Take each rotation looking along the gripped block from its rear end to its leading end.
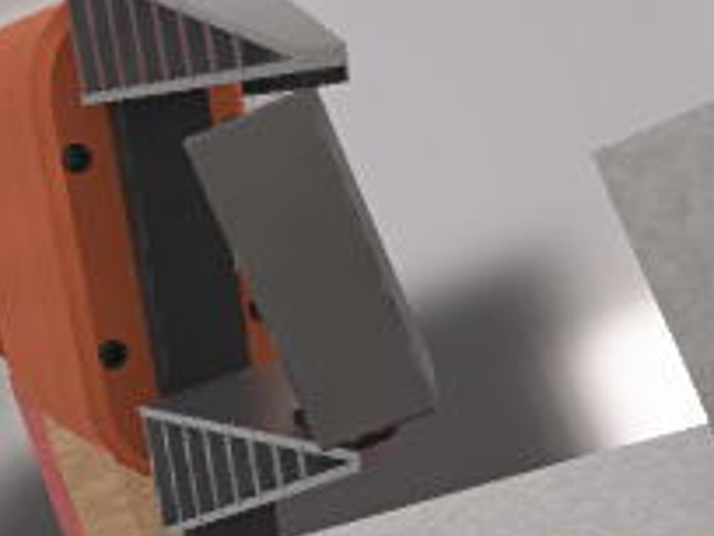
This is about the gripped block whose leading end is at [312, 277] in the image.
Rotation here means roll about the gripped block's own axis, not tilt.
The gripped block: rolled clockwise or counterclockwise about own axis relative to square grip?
Clockwise
